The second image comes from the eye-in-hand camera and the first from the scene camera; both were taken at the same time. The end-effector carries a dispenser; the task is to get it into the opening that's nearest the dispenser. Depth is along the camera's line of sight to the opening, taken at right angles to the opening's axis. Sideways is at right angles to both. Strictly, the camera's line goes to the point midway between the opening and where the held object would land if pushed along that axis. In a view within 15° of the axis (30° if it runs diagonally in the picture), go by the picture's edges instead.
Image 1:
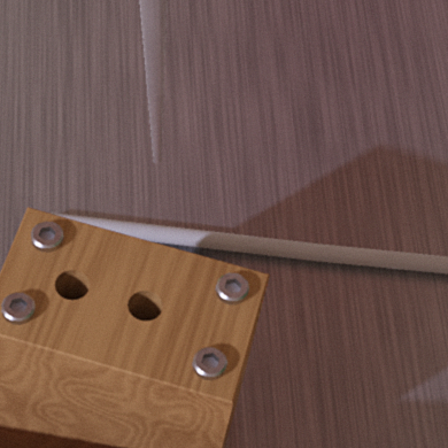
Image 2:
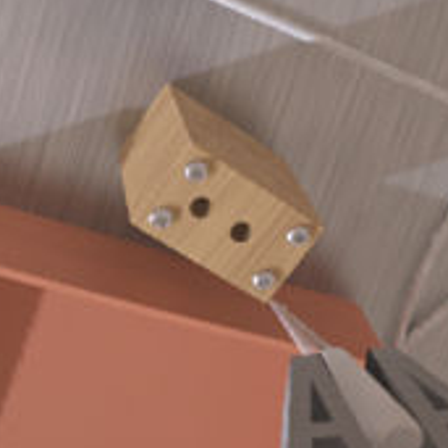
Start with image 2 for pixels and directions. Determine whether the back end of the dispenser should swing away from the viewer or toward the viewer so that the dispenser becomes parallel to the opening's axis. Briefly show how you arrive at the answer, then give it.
Tip at (272, 301)
50 mm back along its center line: (333, 369)
If it were straight, that would be at (327, 435)
The difference has a component of 52.0 px toward the viewer
At about 4.37 px/mm, that's 52.0 / 4.37 = 11.9 mm
Its back end leans asin(11.9 / 50) = 14° that way, so its tip points away from the viewer
So: away
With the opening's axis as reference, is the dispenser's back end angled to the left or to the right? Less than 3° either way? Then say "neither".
right
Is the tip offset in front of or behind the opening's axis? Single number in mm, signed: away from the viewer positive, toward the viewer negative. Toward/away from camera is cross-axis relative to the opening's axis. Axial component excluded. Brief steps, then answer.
Image 2: tip at (272, 301), opening at (241, 232)
Image 1: tip at (157, 161), opening at (145, 305)
Let g be the gap along the axis, d the offset away from image 2's camera, and s the offset to the right in image 2
s ≈ 0.5 mm
In image 2 it looks 17.0 mm out along the axis: 0.46 g + 0.89 d = 17.0
In image 1 it looks 21.2 mm out along the axis: 0.5 g - 0.59 d + 0.63 s = 21.2
Solving: g = 39.9 mm, d = -1.5 mm
So: -1.5
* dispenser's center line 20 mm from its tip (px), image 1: (154, 48)
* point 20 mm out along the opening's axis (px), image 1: (152, 242)
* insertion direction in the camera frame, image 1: [-0.05, 0.55, 0.83]
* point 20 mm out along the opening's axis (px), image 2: (255, 267)
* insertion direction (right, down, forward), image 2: [-0.01, -0.27, 0.96]
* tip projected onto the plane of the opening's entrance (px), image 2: (241, 227)
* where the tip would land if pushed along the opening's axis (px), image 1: (142, 298)
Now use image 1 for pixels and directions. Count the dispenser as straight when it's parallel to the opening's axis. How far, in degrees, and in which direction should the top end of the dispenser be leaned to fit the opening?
6° to the right
